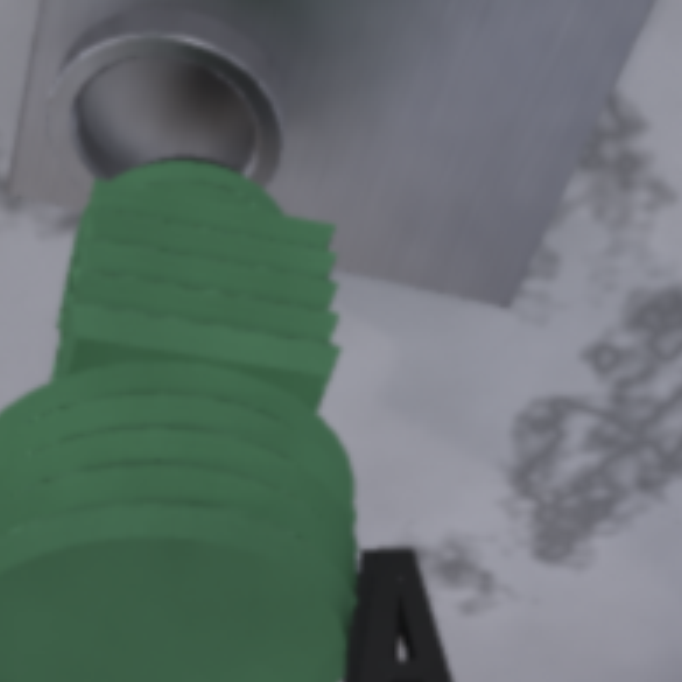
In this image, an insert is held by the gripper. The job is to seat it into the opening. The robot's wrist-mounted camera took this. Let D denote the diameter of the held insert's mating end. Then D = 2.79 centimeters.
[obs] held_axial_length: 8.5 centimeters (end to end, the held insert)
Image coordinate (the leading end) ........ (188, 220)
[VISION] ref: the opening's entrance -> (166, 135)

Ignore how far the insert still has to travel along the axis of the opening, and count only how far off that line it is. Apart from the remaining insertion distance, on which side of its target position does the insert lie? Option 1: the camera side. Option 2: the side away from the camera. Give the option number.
2

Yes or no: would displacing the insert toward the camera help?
Yes

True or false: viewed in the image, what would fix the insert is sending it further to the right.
False

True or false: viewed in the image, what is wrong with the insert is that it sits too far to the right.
True

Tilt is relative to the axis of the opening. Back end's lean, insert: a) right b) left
a

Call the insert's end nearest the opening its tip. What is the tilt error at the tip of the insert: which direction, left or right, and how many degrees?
Left, 4°
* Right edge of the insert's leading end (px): (267, 232)
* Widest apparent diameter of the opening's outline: 182 px
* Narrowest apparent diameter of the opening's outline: 141 px
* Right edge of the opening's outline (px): (253, 154)
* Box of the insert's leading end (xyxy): [105, 156, 268, 279]
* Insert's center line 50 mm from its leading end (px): (168, 442)
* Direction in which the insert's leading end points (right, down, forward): [-0.15, -0.61, 0.78]
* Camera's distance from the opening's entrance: 24.5 cm
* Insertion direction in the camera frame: [-0.08, -0.61, 0.79]
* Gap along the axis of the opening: 13.9 mm
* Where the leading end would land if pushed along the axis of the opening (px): (198, 170)
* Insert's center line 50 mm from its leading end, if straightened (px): (142, 444)
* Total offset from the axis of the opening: 8.9 mm
